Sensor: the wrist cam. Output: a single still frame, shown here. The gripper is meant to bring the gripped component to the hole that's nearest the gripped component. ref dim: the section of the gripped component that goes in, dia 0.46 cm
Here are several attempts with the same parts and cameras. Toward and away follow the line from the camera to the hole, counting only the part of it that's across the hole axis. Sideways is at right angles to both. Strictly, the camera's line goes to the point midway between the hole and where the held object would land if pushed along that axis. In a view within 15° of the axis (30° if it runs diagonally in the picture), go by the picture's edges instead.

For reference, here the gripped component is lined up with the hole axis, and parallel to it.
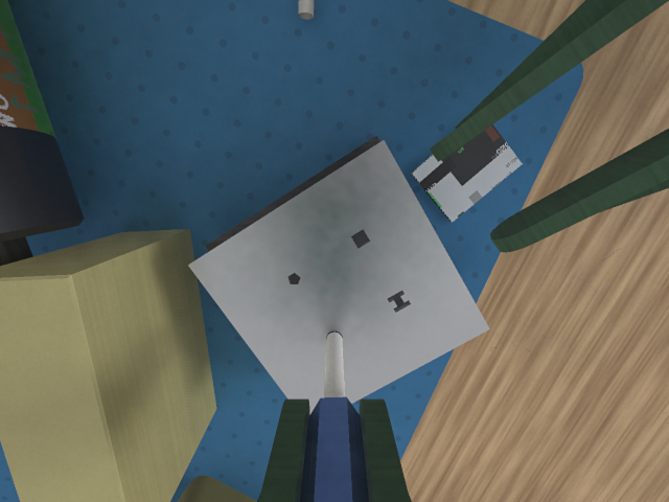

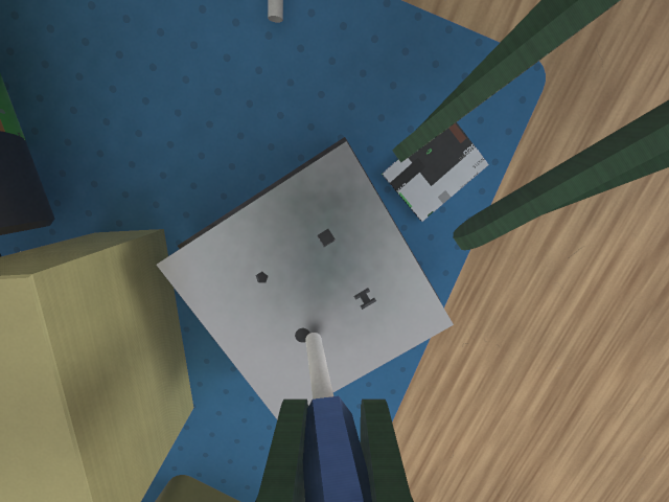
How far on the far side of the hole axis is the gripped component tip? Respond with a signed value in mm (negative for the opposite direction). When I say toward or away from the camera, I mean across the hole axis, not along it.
-1
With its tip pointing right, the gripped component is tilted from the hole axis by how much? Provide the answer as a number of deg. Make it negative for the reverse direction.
-6.6
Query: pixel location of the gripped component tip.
(313, 339)
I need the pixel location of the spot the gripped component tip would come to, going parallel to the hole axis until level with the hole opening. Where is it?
(313, 334)

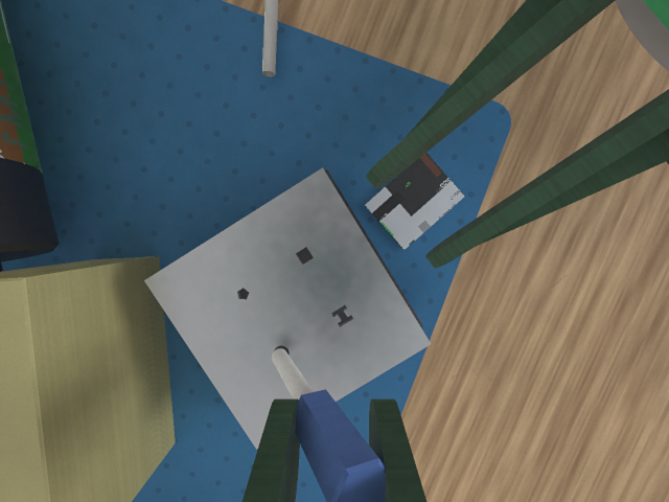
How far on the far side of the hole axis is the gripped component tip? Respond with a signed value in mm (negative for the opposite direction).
-1
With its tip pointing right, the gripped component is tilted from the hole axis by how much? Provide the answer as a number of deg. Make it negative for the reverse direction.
-20.1
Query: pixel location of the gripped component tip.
(279, 356)
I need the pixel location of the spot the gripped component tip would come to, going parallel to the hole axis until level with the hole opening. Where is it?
(282, 350)

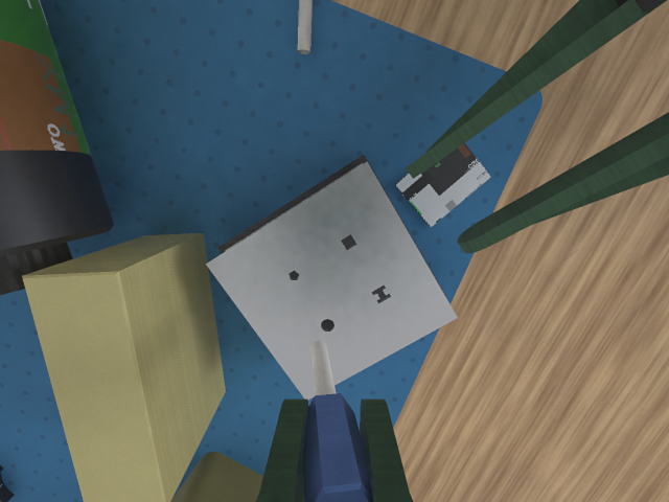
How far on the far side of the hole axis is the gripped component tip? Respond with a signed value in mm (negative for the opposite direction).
-2
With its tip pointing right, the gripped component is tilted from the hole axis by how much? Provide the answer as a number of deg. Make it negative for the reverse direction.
-5.8
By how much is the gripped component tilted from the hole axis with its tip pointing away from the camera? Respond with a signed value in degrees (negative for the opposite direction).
5.6
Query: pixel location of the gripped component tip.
(318, 347)
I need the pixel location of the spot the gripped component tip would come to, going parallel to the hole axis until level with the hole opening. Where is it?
(321, 319)

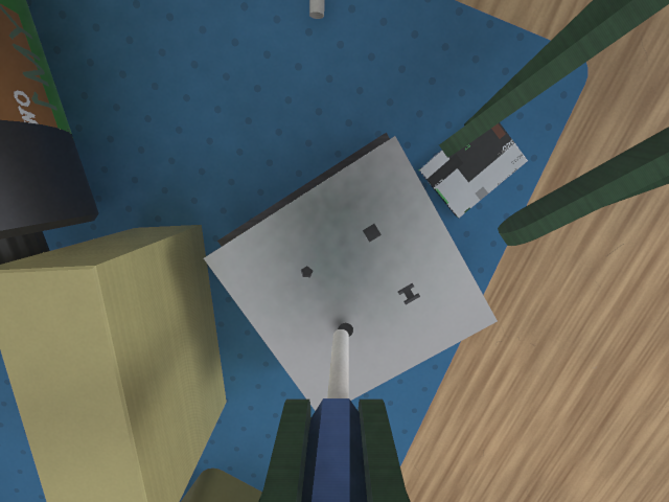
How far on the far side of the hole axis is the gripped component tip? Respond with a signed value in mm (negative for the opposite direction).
0
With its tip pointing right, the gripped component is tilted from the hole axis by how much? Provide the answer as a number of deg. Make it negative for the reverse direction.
2.6
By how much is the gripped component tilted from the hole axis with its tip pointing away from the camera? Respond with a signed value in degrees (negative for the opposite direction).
-2.0
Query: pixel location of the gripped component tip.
(340, 336)
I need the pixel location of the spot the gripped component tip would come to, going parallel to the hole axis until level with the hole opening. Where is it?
(340, 330)
